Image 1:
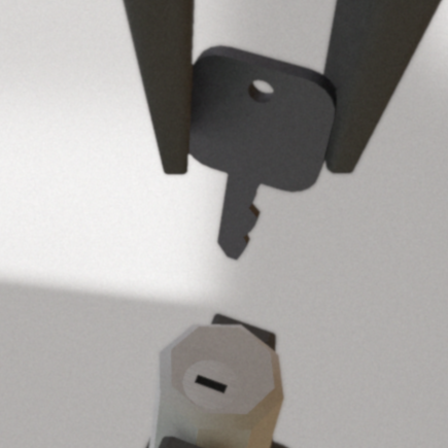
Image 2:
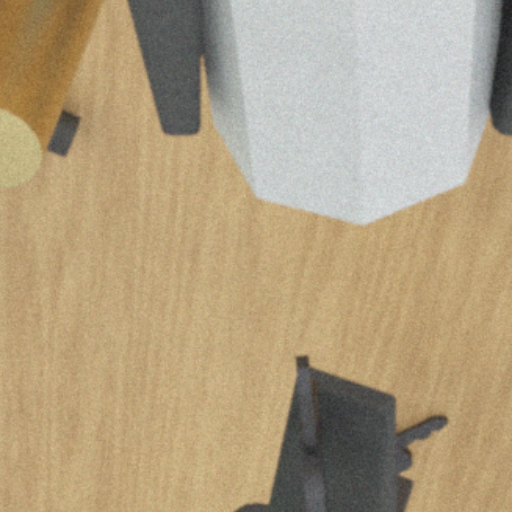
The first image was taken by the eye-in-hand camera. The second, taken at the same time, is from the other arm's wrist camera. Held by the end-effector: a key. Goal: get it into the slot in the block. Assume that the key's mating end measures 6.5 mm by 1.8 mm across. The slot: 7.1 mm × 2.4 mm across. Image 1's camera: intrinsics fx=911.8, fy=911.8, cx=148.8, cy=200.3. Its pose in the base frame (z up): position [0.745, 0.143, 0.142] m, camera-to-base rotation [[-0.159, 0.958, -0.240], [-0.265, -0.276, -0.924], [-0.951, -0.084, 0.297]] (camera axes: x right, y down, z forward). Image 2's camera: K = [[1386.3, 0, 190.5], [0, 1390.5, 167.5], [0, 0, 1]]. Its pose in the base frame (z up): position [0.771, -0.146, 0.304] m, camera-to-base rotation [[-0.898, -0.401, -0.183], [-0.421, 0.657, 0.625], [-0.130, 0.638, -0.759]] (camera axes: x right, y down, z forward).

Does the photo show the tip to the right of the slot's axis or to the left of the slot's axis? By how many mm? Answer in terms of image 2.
left, 3.3 mm
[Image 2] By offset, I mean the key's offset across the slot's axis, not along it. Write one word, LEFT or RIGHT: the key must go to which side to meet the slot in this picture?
RIGHT
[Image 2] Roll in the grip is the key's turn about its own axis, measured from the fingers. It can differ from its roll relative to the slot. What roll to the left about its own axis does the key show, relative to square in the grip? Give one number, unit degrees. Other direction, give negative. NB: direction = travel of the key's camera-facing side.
-22
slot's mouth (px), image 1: [210, 384]
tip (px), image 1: [233, 255]
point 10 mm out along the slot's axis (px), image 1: [215, 358]
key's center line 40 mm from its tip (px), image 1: [264, 82]
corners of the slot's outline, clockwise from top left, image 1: [197, 374], [227, 385], [224, 393], [194, 382]
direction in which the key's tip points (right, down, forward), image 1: [-0.05, 0.69, 0.72]
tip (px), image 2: [302, 361]
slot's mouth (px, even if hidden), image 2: [309, 137]
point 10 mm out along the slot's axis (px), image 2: [313, 192]
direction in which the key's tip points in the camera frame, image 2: [-0.12, -0.63, -0.77]
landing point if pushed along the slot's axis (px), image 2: [278, 136]
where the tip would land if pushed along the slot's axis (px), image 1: [207, 396]
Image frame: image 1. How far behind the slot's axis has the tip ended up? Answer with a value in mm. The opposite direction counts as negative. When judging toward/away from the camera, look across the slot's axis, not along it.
-3.4
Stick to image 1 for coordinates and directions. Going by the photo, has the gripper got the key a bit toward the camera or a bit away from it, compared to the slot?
A bit toward the camera, 3.4 mm.
